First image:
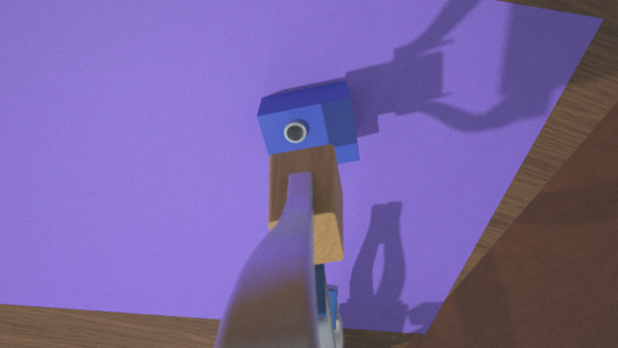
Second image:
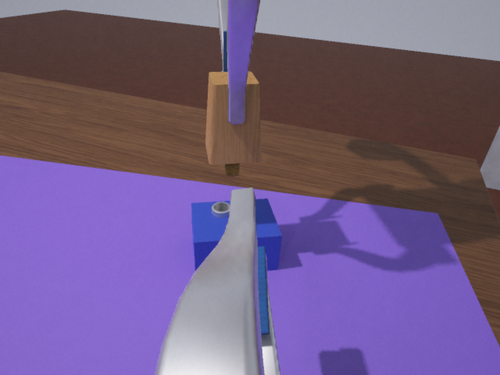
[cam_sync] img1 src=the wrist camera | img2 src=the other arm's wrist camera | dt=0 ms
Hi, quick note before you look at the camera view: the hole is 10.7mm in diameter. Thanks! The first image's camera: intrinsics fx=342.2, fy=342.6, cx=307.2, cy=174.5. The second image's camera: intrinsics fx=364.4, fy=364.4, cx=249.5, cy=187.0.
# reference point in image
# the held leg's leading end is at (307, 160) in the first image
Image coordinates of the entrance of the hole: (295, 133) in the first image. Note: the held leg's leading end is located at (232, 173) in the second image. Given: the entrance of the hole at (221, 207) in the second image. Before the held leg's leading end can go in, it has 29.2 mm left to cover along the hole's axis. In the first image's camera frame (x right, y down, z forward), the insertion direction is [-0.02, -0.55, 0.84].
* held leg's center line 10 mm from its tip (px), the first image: (307, 169)
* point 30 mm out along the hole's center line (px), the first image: (294, 157)
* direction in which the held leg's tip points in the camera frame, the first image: [0.00, -0.54, 0.84]
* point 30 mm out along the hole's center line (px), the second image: (221, 170)
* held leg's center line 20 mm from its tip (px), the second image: (232, 146)
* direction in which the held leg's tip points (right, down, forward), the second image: [-0.03, 0.85, 0.53]
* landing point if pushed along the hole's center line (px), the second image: (231, 209)
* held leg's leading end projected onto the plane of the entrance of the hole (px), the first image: (306, 136)
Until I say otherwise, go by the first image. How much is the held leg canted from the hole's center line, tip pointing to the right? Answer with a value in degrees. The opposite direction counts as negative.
1
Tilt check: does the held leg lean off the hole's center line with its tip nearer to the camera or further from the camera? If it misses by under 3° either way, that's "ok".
ok
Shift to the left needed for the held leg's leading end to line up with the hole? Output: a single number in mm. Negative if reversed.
7
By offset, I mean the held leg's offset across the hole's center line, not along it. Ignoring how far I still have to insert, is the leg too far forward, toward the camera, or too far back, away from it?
It's too far back.
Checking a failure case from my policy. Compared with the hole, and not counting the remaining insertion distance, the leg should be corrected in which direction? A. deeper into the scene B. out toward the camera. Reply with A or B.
B
